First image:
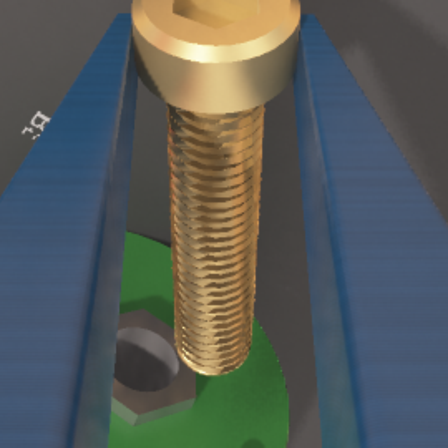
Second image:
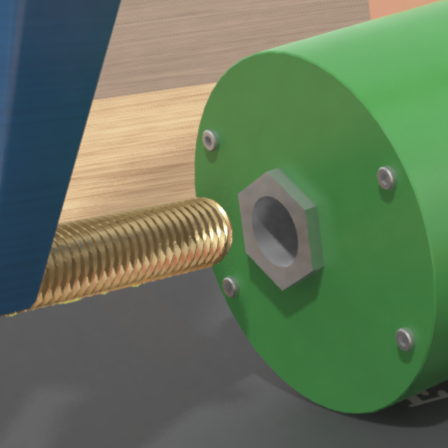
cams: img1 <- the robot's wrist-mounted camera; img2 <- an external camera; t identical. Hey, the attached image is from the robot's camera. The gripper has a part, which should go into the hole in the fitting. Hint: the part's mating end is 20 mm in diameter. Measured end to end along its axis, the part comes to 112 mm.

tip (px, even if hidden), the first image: (213, 342)
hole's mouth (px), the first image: (140, 358)
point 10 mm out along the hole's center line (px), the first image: (151, 331)
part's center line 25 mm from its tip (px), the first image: (214, 284)
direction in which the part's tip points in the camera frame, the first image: [-0.01, 0.79, 0.61]
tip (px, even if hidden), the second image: (205, 231)
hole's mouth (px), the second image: (274, 231)
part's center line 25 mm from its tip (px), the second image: (148, 243)
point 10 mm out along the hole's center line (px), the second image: (245, 242)
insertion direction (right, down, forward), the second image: [0.71, -0.23, 0.67]
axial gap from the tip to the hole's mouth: 11.7 mm
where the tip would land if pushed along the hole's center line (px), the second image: (239, 219)
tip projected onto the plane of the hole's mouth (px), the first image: (200, 373)

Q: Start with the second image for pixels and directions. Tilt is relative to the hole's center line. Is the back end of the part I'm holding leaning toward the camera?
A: Yes.

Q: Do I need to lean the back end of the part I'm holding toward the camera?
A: No.

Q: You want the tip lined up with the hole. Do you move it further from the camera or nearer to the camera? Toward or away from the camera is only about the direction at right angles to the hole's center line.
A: nearer

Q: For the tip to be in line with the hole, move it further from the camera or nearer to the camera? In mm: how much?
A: 14.9 mm nearer

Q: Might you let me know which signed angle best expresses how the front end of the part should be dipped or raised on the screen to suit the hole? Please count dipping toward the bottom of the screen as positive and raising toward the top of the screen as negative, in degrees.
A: -4°

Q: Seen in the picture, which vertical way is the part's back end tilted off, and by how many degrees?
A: Up, 4°
